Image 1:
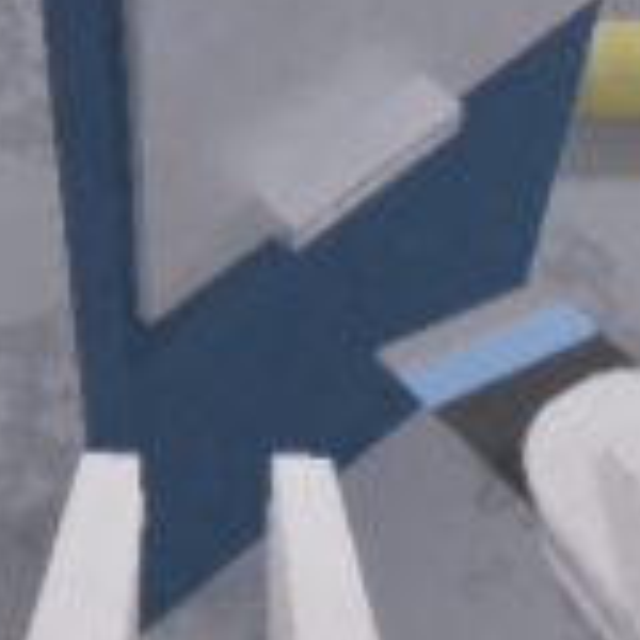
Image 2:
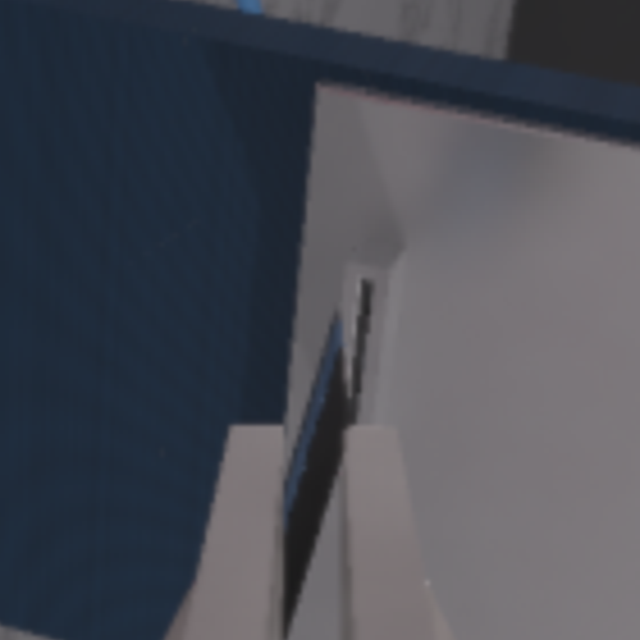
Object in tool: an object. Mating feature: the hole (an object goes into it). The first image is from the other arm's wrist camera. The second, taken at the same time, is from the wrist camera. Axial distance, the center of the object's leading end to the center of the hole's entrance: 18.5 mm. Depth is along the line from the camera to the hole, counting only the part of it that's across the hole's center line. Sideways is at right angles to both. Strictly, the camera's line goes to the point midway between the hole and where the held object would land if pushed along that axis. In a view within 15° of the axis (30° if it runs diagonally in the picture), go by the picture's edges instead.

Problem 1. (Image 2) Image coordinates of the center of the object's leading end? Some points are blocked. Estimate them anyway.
(306, 414)
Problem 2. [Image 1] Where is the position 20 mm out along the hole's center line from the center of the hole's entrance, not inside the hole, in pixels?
(510, 293)
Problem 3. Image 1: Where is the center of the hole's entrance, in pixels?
(379, 178)
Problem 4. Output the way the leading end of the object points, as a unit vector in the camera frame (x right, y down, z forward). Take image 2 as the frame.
[-0.03, -0.28, 0.96]
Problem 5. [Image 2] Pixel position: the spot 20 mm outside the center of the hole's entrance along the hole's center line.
(293, 481)
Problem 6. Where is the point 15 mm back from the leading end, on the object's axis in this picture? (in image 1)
(548, 397)
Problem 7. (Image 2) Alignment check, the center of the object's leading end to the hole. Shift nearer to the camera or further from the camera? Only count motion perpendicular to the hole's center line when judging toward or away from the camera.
Further
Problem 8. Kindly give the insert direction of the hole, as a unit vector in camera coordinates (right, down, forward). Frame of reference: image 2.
[0.29, -0.38, 0.88]
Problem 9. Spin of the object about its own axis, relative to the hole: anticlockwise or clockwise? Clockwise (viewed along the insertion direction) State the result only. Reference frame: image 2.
Clockwise
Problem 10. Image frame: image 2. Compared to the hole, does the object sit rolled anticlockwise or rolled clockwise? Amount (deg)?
Clockwise, 9°
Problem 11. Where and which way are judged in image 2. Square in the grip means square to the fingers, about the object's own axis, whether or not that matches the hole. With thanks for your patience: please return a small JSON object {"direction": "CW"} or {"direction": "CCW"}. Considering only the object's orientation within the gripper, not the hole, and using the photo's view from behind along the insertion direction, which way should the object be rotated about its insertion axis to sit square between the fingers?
{"direction": "CCW"}
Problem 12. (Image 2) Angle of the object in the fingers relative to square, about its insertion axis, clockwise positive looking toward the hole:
+15°
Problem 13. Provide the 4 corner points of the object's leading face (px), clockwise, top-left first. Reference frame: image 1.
(377, 350), (536, 281), (536, 285), (377, 353)
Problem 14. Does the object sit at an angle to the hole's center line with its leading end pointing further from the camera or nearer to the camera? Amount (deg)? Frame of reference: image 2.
Further, 15°
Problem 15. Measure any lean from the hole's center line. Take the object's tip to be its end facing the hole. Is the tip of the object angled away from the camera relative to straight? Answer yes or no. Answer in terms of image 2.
yes
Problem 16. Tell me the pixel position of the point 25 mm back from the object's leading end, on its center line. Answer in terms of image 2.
(309, 541)
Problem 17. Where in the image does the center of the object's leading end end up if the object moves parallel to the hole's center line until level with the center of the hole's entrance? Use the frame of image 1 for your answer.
(337, 208)
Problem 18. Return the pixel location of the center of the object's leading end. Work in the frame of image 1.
(458, 317)
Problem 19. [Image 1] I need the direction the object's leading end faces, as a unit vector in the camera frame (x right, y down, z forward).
[-0.52, -0.50, 0.69]
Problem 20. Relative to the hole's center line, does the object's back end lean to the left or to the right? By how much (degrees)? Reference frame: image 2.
Right, 13°
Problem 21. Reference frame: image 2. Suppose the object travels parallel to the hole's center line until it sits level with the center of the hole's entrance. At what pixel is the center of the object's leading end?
(363, 324)
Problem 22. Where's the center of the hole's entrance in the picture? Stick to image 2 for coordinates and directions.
(355, 379)
